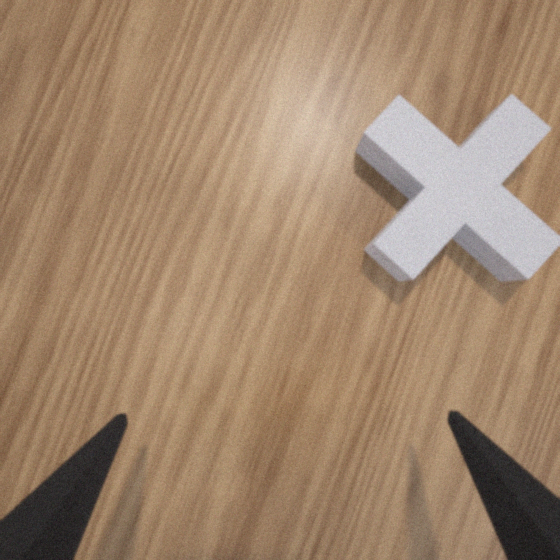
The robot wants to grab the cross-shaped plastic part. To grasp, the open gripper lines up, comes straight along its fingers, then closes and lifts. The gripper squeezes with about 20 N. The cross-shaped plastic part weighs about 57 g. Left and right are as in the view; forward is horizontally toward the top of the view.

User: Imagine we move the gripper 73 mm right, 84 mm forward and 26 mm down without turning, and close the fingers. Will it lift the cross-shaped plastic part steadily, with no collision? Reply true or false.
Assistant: true

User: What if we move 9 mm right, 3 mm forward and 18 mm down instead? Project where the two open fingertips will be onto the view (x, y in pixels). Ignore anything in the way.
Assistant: [169, 396] and [451, 394]
